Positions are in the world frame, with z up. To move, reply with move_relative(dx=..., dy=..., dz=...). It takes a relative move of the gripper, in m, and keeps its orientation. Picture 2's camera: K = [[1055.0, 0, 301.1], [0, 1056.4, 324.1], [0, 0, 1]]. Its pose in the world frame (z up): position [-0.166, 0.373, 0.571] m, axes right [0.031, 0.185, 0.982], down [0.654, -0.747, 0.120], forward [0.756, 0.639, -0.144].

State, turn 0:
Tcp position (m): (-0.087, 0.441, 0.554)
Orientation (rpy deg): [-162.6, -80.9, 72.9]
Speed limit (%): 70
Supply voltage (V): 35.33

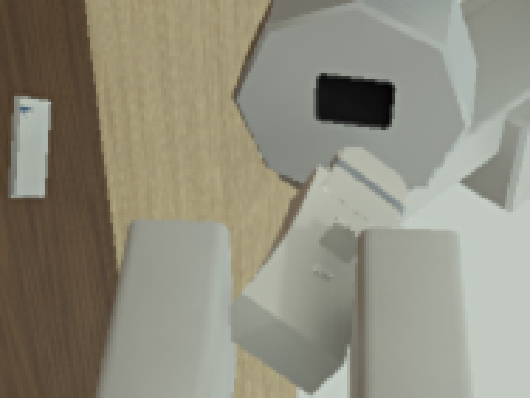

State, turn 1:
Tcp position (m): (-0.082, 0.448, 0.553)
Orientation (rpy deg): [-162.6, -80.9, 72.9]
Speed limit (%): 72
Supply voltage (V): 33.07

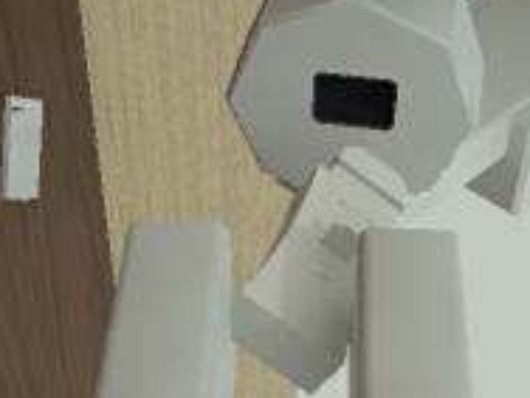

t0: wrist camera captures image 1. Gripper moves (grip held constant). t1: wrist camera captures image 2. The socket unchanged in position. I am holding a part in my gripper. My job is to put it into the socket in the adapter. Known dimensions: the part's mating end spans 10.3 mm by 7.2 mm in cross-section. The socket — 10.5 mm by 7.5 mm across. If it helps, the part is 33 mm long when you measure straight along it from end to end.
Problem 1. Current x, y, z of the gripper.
(-0.082, 0.448, 0.553)
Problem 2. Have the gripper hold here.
move_relative(dx=0.000, dy=0.000, dz=0.000)
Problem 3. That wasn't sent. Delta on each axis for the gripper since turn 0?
(0.005, 0.007, -0.001)
